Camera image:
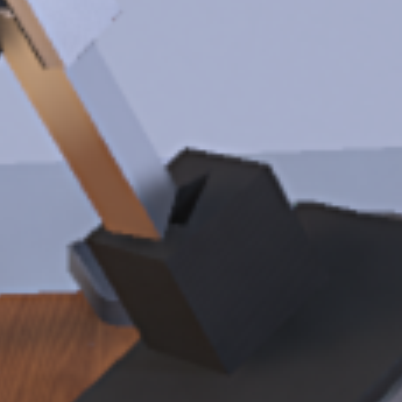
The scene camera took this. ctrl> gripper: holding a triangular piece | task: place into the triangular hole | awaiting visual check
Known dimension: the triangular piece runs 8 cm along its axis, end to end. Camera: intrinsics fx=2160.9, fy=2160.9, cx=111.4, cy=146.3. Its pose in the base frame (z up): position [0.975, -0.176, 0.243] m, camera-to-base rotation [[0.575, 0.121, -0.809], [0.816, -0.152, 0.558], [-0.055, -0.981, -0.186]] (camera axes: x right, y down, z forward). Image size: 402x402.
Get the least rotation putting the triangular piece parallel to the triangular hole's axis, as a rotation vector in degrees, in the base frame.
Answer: [-2, -2, -1]
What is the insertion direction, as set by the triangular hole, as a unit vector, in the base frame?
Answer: [0.00, 0.48, -0.88]
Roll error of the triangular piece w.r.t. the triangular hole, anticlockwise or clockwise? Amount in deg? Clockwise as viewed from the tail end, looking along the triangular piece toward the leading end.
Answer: 6° anticlockwise
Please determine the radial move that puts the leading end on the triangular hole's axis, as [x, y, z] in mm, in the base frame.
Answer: [-3.1, 10.1, 5.6]
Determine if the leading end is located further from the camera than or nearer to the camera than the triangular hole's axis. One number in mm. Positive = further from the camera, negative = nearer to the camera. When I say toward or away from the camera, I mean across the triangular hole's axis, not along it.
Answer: -7.9
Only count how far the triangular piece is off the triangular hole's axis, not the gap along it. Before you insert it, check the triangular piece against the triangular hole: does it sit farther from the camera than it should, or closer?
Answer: Closer
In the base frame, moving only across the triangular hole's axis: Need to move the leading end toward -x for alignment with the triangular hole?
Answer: Yes
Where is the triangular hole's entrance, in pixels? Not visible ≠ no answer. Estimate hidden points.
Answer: (175, 201)
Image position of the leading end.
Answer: (150, 222)
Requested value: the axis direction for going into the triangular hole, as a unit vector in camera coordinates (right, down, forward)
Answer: [0.44, 0.79, 0.43]
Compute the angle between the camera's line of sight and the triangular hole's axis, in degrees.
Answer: 62
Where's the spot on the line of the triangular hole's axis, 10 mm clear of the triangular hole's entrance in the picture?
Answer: (160, 174)
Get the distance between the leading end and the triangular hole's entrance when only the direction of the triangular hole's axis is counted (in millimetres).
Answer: 2.2
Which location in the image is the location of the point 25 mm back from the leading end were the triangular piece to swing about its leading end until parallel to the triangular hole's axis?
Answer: (111, 152)
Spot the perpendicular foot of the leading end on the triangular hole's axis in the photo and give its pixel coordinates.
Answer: (172, 195)
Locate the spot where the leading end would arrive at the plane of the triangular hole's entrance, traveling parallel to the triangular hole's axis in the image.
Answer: (154, 228)
